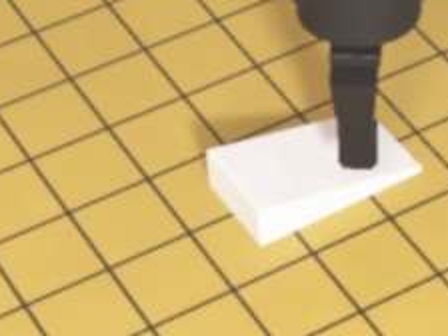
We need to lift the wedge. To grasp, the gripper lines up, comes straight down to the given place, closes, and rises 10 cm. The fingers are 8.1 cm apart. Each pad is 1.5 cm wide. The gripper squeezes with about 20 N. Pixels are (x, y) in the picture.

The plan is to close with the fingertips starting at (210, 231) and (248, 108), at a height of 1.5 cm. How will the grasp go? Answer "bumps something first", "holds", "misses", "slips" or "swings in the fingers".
slips
